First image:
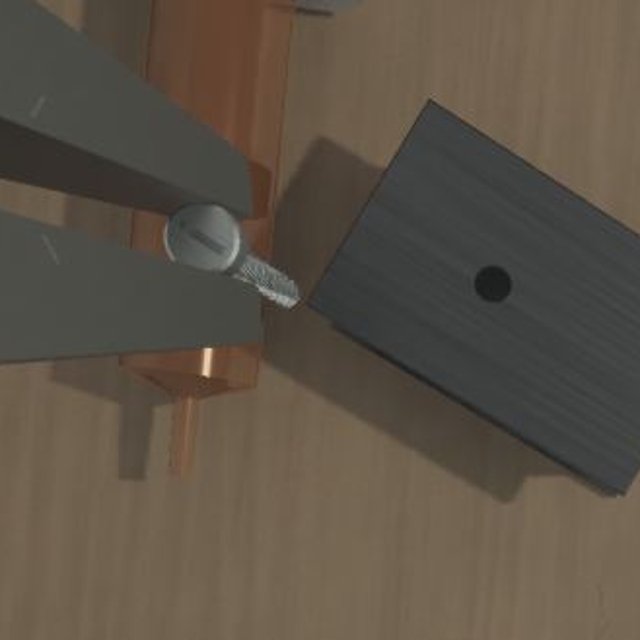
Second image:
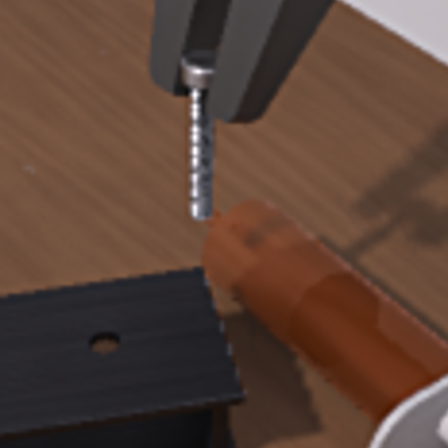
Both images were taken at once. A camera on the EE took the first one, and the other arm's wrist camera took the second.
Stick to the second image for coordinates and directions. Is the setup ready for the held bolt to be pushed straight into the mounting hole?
Not yet. Swing the held bolt's top 2° left and 2° closer to the camera, pivoting on its leading end. Shift the held bolt 17.8 mm left and 20.2 mm closer to the camera. Then guide it straight in.
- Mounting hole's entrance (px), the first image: (493, 284)
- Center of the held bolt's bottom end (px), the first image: (284, 293)
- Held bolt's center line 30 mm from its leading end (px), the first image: (206, 241)
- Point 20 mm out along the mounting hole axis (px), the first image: (487, 253)
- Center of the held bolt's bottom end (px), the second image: (201, 214)
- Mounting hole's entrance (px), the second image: (104, 342)
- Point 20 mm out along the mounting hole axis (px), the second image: (98, 252)
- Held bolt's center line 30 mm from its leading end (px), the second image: (204, 68)
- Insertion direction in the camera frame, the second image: [0.03, 0.78, 0.62]
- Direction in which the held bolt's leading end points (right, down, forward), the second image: [-0.01, 0.80, 0.59]
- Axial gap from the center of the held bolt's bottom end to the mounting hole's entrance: 11.0 mm
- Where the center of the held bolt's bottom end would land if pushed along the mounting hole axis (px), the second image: (202, 262)
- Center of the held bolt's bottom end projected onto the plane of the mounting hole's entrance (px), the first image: (301, 307)
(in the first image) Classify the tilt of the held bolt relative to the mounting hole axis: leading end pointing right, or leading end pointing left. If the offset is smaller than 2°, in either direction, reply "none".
Right
